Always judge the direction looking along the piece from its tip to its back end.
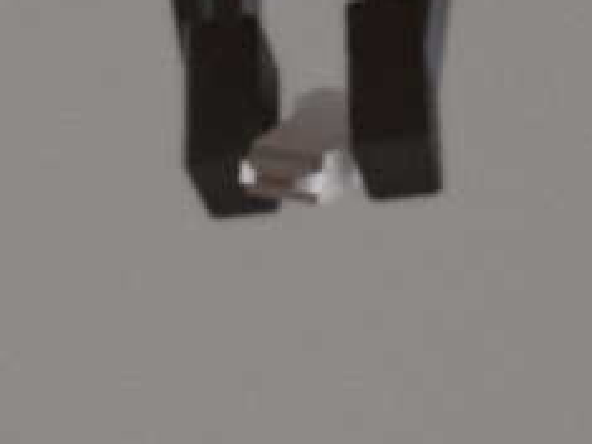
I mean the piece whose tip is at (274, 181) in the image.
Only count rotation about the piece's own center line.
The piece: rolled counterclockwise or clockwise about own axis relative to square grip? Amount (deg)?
16 deg clockwise
